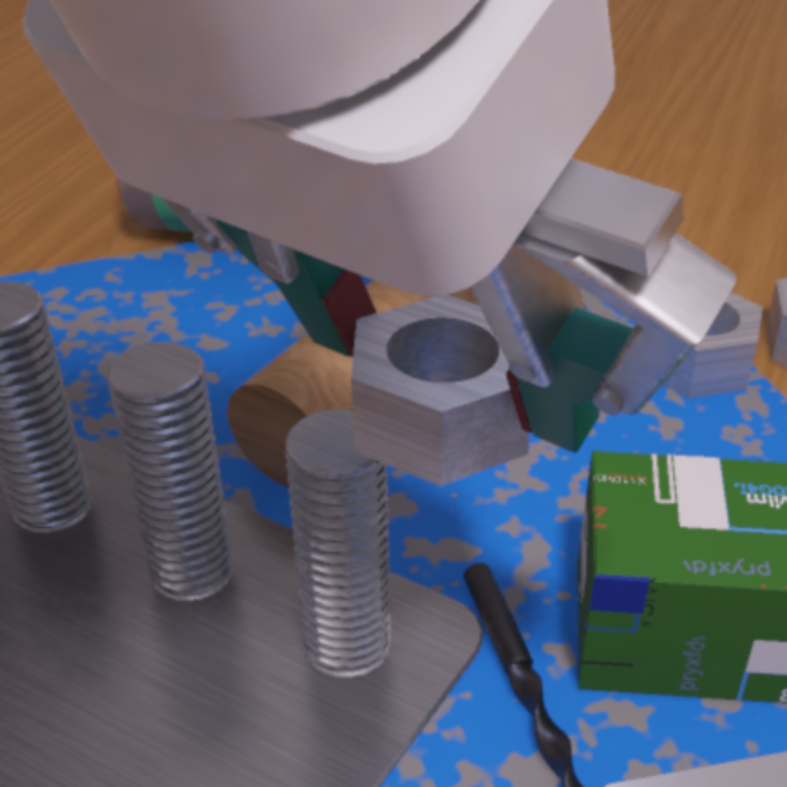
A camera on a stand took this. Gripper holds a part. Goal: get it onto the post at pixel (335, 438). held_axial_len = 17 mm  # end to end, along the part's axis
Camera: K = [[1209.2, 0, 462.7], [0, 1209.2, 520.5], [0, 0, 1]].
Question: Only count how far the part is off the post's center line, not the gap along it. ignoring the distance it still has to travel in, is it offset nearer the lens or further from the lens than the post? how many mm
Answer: nearer the lens, 1.2 mm
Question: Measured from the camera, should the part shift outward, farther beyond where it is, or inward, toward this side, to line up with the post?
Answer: Outward
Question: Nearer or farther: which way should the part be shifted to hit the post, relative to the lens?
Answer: Farther
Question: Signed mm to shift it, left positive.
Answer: 20.3 mm
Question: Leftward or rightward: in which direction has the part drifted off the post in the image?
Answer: Rightward
